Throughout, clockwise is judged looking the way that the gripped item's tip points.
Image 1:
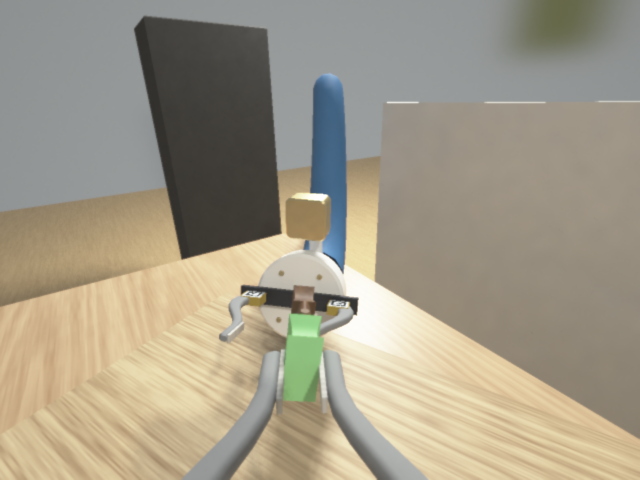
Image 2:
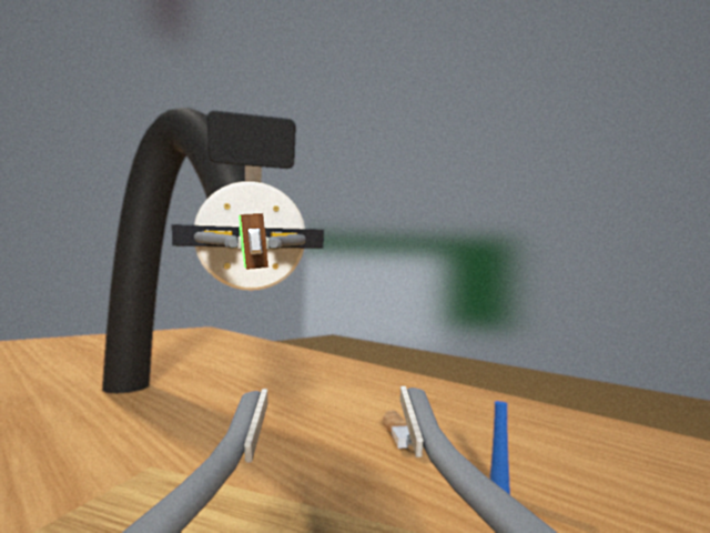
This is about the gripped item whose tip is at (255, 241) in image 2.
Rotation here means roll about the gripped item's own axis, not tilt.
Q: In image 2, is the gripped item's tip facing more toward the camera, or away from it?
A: Toward
